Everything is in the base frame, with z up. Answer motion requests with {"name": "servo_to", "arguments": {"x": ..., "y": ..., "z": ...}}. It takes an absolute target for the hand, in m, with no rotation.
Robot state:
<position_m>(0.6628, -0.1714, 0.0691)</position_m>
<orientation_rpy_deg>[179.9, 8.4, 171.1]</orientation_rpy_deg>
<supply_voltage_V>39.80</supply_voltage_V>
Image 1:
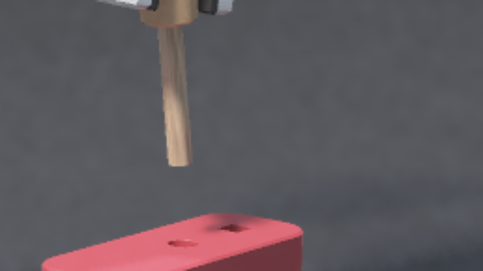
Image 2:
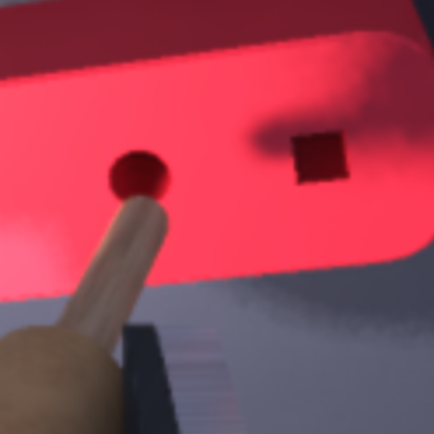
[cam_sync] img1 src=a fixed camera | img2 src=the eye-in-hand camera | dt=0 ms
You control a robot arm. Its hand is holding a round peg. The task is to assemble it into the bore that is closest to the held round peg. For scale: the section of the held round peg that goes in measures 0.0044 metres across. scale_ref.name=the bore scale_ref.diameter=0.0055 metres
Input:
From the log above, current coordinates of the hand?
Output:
(0.6628, -0.1714, 0.0691)

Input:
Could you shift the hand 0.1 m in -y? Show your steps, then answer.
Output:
Now at (0.6628, -0.1714, 0.0691)
Move by (0.0000, -0.1000, 0.0000)
x: 0.6628 + 0.0000 = 0.6628
y: -0.1714 - 0.1000 = -0.2714
z: 0.0691 + 0.0000 = 0.0691
Answer: {"name": "servo_to", "arguments": {"x": 0.6628, "y": -0.2714, "z": 0.0691}}
